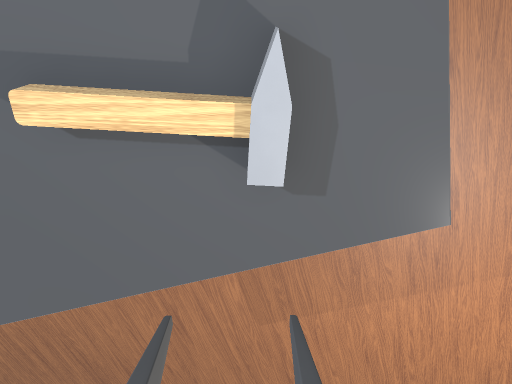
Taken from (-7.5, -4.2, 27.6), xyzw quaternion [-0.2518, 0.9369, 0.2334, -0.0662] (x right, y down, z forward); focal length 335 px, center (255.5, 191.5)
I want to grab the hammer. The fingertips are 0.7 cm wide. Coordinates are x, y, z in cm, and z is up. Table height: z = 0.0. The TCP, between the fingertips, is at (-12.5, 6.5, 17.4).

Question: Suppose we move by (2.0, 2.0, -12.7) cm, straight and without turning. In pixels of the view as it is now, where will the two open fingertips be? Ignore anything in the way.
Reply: (173, 195) and (238, 195)

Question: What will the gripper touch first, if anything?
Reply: Nothing

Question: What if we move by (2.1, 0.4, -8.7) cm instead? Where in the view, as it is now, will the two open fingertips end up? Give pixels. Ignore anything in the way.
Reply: (168, 204) and (246, 204)

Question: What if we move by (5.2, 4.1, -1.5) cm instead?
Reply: (46, 308) and (151, 308)

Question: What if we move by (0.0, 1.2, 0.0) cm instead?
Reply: (161, 336) and (275, 335)

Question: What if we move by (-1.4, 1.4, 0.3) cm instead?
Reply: (186, 354) and (299, 354)
